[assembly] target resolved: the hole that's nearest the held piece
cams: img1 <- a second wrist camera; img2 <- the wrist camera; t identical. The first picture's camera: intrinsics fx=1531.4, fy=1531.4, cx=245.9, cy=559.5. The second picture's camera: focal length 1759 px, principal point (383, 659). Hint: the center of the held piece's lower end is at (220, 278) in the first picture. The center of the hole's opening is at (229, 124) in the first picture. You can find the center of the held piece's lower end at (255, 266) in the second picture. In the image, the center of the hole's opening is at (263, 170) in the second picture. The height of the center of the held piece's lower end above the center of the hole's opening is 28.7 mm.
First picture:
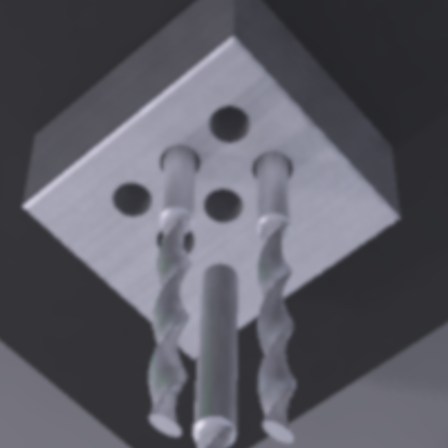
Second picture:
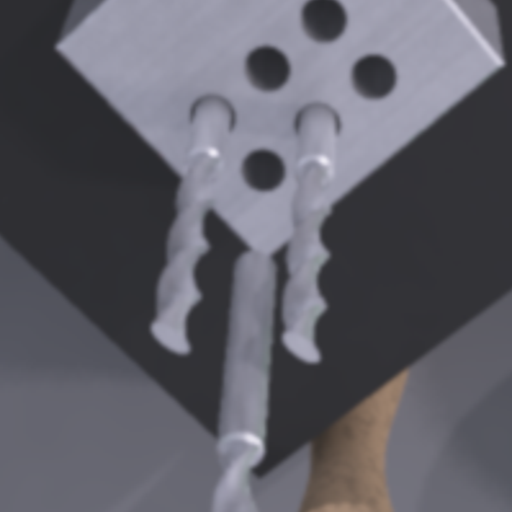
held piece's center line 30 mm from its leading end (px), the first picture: (214, 434)
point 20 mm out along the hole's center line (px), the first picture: (228, 215)
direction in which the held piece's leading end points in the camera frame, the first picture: [0.00, -0.65, 0.76]
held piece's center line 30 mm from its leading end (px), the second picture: (239, 452)
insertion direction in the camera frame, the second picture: [0.00, -0.63, 0.78]
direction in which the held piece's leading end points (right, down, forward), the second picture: [0.00, -0.70, 0.71]
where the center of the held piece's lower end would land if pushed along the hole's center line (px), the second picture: (270, 149)
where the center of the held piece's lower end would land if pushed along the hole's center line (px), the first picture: (223, 142)
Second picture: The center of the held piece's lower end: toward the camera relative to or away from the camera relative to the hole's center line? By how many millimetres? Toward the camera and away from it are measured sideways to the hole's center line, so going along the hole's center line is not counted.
toward, 2.6 mm
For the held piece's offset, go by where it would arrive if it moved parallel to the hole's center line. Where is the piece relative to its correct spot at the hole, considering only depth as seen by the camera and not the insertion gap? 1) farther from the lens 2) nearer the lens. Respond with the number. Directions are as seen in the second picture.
2
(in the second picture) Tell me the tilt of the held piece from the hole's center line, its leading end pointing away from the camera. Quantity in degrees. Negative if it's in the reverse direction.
-6
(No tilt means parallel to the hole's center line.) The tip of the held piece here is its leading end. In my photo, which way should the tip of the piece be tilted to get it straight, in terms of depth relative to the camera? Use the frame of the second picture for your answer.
Away from the camera
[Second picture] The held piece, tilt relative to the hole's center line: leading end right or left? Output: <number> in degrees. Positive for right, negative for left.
-1
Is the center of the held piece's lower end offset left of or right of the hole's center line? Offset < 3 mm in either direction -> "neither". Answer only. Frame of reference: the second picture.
neither
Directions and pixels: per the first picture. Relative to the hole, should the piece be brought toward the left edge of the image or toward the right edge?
It should be brought toward the right edge.
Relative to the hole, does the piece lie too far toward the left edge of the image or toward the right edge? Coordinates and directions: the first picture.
It lies too far toward the left edge.
